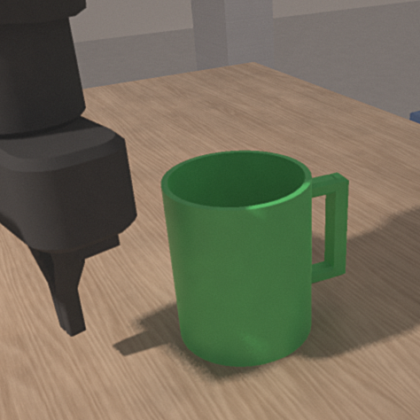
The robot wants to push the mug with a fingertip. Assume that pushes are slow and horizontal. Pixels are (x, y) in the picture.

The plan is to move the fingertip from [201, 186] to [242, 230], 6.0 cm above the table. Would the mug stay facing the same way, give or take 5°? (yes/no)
yes
